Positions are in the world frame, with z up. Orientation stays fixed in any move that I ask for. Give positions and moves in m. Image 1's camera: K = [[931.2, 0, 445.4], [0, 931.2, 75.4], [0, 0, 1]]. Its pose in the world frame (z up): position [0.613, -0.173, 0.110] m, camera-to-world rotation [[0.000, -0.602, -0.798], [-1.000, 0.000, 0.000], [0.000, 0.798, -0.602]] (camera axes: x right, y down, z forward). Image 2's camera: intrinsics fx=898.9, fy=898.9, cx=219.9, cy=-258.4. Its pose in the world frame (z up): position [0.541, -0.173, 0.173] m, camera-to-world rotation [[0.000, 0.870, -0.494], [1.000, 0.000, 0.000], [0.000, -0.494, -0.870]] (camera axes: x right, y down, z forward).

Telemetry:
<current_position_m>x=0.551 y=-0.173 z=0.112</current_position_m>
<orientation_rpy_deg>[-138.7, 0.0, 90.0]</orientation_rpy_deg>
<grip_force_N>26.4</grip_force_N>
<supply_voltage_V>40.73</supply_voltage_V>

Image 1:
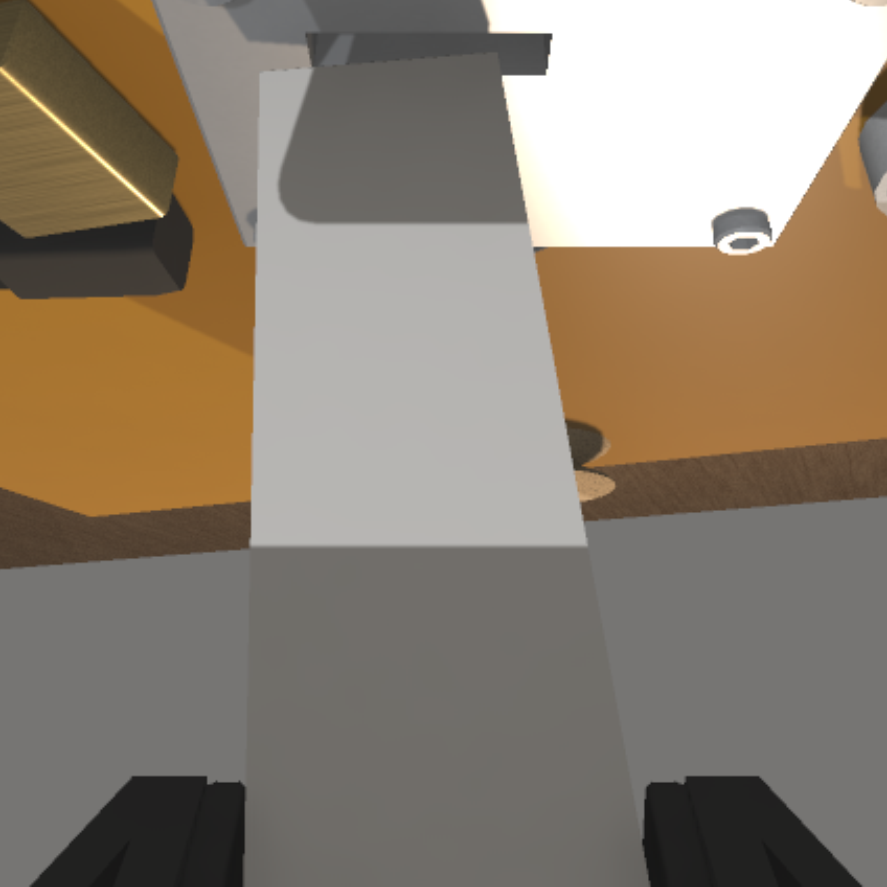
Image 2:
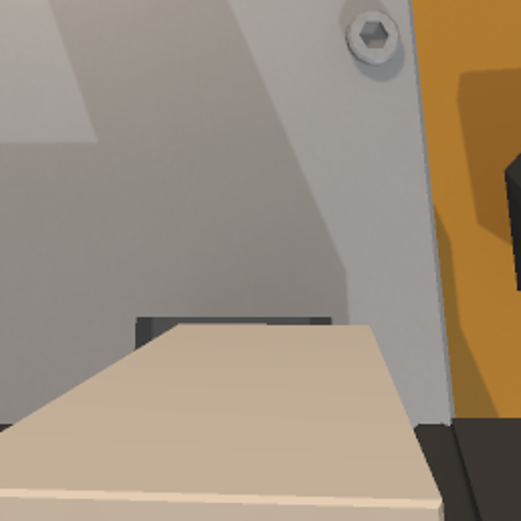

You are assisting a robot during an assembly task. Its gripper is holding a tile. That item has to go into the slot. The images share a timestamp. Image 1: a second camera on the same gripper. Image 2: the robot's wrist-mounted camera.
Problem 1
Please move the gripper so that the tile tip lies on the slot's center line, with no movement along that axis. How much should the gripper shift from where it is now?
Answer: x=0.000 y=-0.004 z=0.000

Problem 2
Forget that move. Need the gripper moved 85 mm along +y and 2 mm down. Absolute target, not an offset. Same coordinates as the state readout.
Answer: x=0.551 y=-0.088 z=0.110
